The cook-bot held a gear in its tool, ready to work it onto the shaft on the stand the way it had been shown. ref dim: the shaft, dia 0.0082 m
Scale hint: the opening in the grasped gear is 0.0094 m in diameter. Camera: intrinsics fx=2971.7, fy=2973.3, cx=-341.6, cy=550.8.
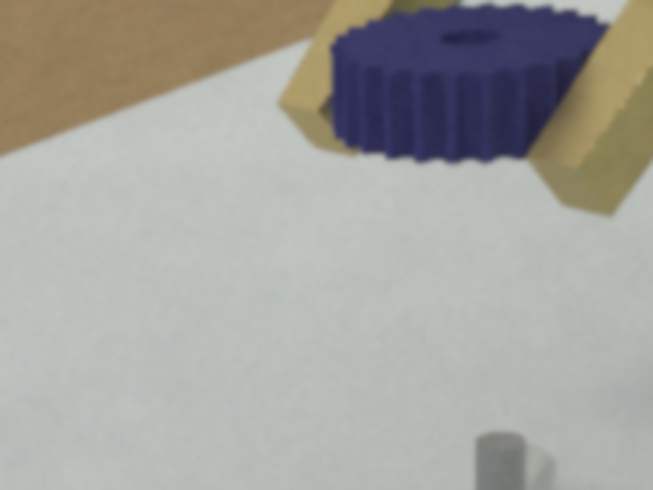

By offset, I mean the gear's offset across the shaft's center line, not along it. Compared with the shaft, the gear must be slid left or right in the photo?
Right

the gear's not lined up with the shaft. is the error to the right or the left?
to the left

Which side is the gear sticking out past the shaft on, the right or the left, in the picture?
left
